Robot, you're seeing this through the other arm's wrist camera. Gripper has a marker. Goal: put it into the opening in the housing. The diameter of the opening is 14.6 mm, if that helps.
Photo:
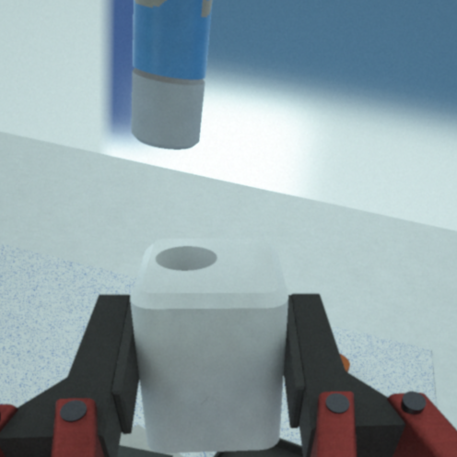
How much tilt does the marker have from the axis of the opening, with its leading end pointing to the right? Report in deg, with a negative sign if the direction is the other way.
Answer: -7

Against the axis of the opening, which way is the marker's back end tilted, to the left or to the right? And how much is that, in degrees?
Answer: 7° right

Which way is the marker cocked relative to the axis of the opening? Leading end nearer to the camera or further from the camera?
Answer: Further

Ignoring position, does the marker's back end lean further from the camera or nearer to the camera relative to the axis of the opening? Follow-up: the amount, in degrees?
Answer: 4° nearer

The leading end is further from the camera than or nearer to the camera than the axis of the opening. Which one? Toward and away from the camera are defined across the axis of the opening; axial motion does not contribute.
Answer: Nearer

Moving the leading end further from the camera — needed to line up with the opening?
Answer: Yes
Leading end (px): [165, 140]
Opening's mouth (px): [186, 257]
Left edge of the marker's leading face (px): [136, 137]
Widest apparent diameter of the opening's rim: 62 px
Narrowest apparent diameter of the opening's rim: 24 px
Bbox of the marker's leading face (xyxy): [136, 132, 194, 149]
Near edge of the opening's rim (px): [187, 270]
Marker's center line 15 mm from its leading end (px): [170, 59]
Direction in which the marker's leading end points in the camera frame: [-0.18, 0.82, 0.54]
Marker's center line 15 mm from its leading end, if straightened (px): [160, 57]
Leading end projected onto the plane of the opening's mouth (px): [173, 266]
